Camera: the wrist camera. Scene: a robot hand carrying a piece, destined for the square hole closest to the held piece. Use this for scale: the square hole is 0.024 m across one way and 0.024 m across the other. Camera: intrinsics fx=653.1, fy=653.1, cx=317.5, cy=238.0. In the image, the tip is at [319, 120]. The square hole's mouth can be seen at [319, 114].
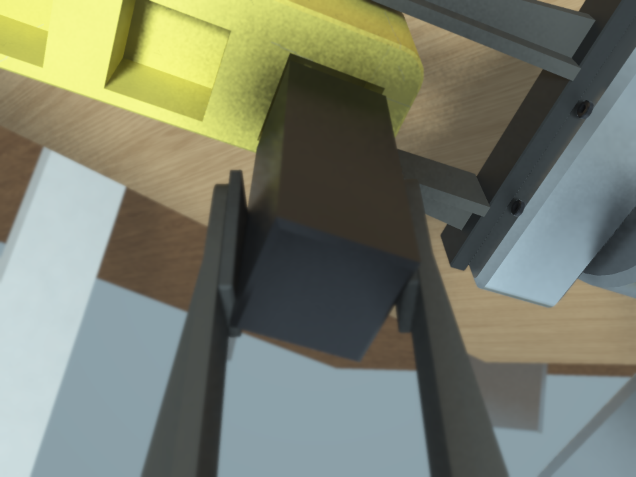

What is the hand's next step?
It's lined up and straight, so push it straight in.
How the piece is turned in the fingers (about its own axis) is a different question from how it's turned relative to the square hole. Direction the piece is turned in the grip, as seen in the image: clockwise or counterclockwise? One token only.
clockwise
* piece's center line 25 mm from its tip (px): [320, 173]
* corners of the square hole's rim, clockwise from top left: [289, 52], [385, 88], [345, 170], [257, 140]
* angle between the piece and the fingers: 12 deg
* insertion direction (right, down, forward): [-0.01, -0.59, 0.81]
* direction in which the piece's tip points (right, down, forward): [0.00, -0.59, 0.81]
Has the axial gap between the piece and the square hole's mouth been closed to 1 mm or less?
no
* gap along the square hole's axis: 3 mm
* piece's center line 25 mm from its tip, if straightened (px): [321, 174]
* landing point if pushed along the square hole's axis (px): [319, 114]
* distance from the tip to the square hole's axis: 0 mm
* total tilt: 1 deg
